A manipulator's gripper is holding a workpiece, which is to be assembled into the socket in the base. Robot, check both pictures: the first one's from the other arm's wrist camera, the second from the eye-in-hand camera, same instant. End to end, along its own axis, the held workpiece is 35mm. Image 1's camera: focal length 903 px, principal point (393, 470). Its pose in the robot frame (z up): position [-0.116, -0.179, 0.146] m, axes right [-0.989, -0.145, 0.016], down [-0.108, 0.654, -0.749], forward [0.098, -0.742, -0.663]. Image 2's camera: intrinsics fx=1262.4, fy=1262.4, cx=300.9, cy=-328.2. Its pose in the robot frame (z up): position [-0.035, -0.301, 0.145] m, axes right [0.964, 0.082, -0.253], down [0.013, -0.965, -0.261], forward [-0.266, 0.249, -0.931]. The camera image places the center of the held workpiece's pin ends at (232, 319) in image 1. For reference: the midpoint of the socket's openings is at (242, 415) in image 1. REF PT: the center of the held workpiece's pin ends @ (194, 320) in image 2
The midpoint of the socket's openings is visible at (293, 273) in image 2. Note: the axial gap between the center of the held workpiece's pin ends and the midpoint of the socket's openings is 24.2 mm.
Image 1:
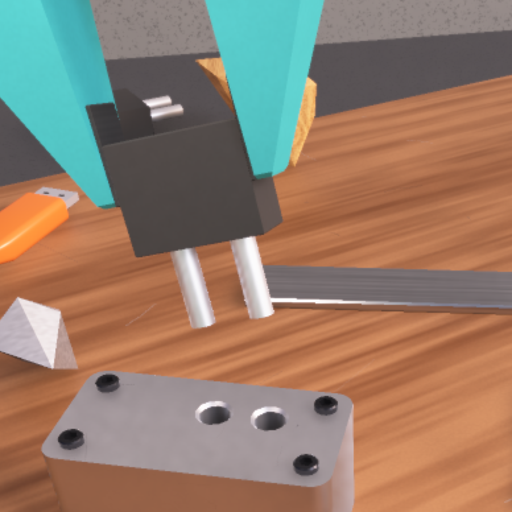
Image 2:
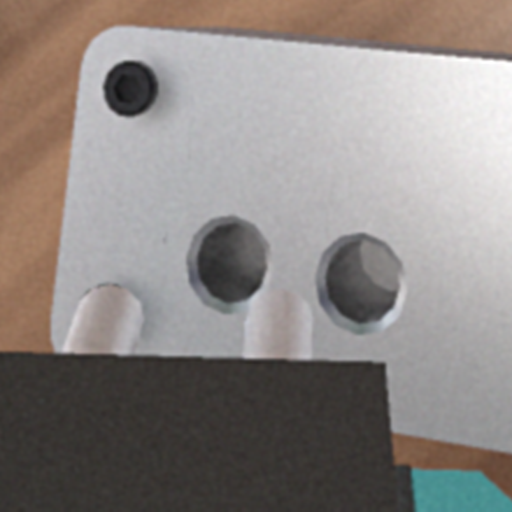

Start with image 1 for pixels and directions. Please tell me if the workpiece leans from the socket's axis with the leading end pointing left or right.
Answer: Right
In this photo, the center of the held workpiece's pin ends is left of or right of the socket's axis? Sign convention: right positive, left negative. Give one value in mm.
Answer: 0.4
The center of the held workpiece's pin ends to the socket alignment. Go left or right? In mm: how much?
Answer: 0.4 mm left
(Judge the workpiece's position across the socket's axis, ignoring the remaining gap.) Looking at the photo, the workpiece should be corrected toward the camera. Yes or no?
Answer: No
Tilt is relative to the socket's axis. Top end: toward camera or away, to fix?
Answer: toward
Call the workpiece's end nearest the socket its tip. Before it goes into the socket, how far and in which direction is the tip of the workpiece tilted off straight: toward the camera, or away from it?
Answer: 20° toward the camera
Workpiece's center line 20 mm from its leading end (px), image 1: (204, 214)
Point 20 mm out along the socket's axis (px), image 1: (232, 335)
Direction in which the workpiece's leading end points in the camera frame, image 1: [0.19, 0.90, 0.39]
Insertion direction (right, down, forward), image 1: [-0.02, 0.75, 0.66]
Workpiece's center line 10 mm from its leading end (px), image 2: (178, 406)
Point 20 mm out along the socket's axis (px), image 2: (223, 323)
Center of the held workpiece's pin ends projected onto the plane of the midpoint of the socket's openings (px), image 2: (285, 260)
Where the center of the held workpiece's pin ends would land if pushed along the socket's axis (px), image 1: (244, 418)
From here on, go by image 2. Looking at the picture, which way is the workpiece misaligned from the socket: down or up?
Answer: Up
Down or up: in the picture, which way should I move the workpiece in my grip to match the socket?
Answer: down
